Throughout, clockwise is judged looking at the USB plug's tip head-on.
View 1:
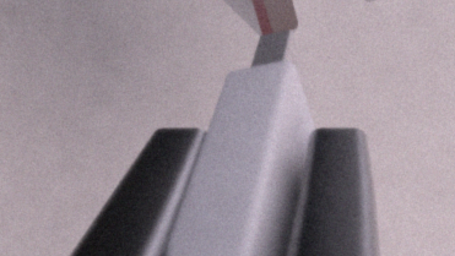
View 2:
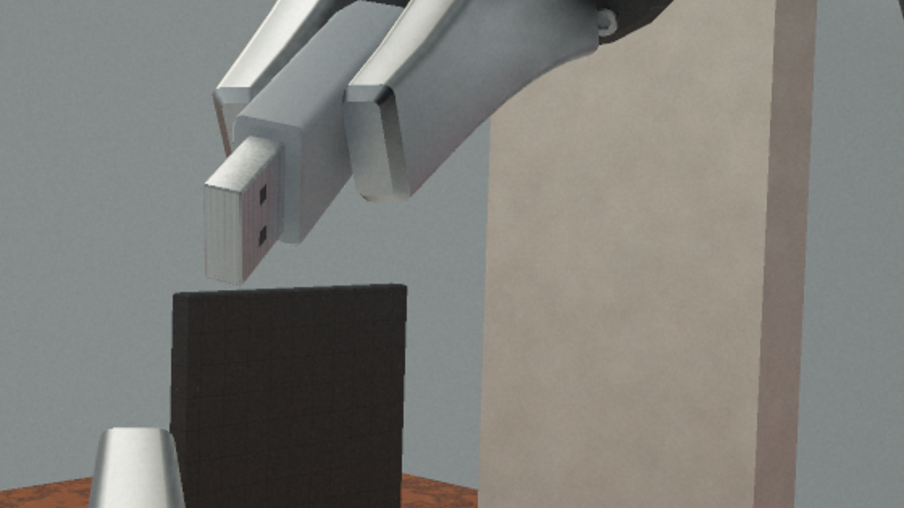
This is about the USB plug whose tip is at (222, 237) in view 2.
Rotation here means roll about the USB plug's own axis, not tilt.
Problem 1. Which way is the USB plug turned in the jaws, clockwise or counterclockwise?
Clockwise
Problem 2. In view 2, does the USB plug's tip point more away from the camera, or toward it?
Toward
